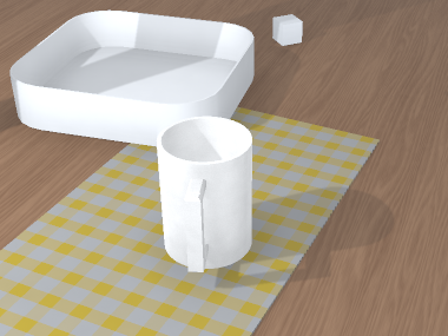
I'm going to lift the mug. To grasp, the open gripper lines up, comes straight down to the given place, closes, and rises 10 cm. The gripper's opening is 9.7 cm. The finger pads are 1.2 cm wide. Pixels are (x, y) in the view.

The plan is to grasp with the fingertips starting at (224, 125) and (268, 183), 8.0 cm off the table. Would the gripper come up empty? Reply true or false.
true
